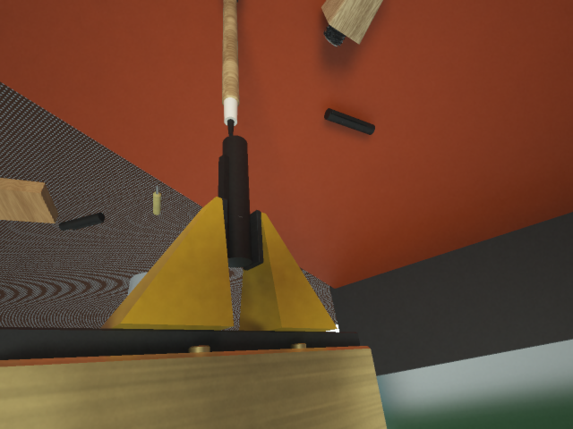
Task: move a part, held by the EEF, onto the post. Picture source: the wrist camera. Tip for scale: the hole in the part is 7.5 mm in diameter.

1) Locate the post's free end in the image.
[230, 134]
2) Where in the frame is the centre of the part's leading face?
[235, 143]
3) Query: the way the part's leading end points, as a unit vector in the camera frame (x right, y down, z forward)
[-0.09, -0.89, 0.45]
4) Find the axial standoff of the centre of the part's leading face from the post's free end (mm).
4.8 mm
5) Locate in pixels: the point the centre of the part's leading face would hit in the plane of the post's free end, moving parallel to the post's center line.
[234, 135]
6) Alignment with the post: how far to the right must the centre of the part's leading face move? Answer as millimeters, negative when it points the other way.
-1.8
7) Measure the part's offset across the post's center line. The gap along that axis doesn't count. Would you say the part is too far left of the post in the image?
No
